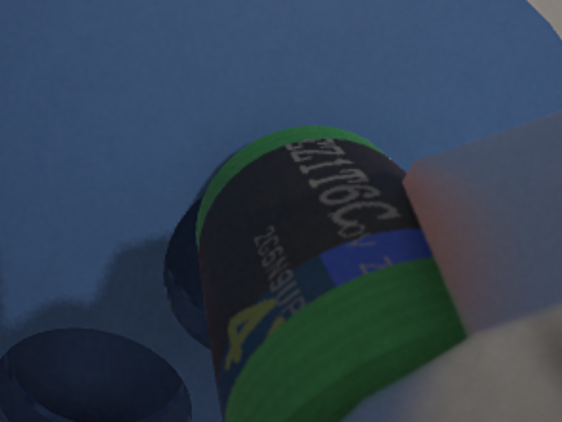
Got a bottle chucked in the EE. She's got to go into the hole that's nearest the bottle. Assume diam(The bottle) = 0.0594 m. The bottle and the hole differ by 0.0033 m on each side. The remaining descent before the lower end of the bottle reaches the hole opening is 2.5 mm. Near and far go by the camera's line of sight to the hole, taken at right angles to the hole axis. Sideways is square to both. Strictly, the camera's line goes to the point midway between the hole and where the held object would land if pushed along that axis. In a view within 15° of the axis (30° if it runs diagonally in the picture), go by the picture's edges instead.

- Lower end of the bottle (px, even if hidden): (304, 227)
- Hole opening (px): (279, 273)
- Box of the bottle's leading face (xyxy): [203, 130, 397, 309]
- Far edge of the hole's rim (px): (321, 349)
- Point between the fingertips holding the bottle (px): (350, 312)
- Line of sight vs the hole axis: 32°
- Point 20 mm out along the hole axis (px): (295, 310)
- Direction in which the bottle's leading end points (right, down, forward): [-0.25, -0.25, 0.93]
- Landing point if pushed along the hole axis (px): (302, 223)
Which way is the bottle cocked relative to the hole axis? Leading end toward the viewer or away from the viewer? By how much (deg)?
Toward, 1°
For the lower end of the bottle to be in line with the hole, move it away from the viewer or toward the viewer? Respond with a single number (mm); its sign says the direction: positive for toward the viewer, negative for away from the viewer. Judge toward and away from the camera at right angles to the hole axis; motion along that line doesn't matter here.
-11.3
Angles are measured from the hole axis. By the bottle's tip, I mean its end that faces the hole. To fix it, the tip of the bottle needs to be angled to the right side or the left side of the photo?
It needs to be angled to the left side.
